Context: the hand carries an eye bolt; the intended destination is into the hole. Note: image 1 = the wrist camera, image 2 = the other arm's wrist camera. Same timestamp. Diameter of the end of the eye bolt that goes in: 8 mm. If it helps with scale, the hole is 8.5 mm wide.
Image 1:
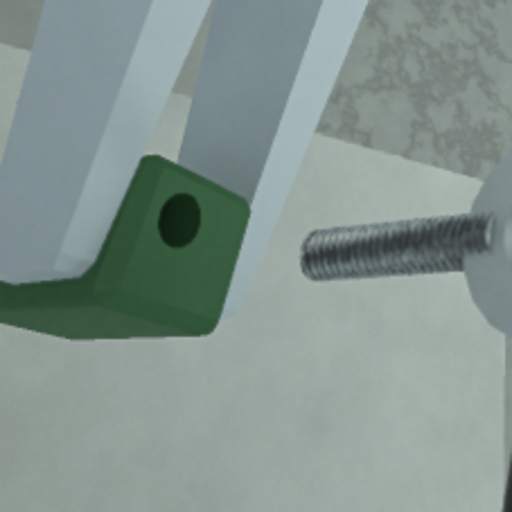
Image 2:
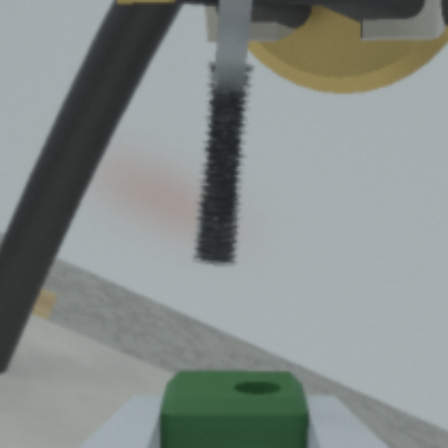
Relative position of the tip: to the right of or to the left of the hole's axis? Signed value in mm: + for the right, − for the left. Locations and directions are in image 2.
-7.6

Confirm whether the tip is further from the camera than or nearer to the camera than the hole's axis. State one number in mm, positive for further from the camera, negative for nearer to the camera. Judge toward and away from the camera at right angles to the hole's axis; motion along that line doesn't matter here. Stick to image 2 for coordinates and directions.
4.5
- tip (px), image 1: (316,255)
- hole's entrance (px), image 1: (180,220)
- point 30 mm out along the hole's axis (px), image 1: (342,206)
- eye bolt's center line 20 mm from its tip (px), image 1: (425,245)
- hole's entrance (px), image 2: (257,387)
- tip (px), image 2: (214,262)
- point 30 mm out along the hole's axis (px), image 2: (259,214)
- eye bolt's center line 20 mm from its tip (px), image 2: (224,144)
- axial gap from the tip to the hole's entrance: 21.4 mm
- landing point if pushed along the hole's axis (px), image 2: (214,380)
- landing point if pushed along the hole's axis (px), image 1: (205,262)
